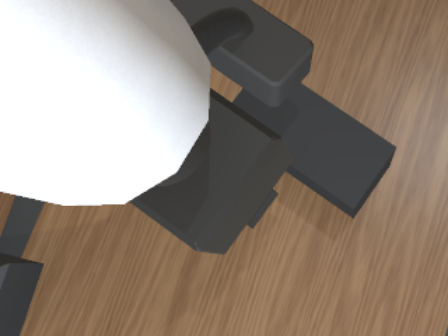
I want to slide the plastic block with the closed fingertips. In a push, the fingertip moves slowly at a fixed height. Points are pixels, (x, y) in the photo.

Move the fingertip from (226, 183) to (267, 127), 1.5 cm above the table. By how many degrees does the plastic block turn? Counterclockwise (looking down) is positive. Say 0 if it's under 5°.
-25

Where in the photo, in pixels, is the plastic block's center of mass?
(311, 143)

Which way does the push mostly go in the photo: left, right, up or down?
up
